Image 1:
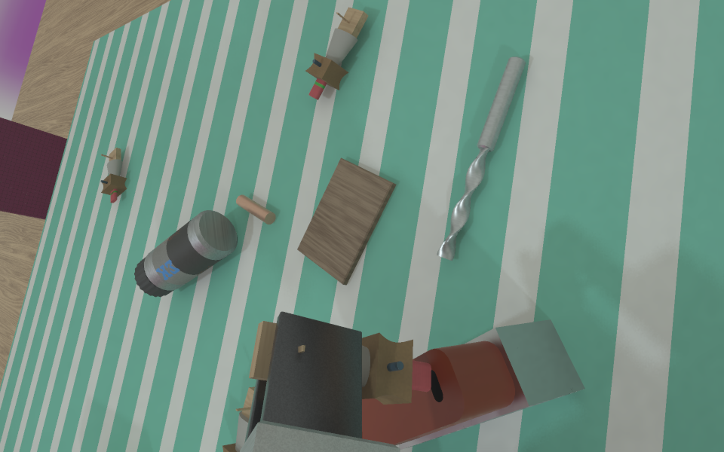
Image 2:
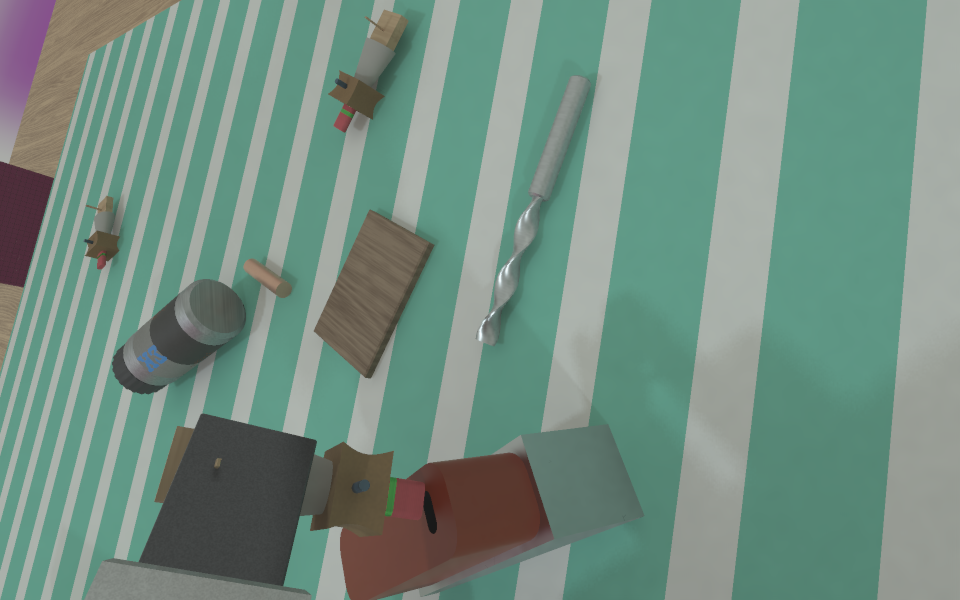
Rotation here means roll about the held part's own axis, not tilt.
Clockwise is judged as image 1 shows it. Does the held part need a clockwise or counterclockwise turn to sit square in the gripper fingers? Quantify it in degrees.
22 deg counterclockwise
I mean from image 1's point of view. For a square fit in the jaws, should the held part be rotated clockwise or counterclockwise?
Counterclockwise
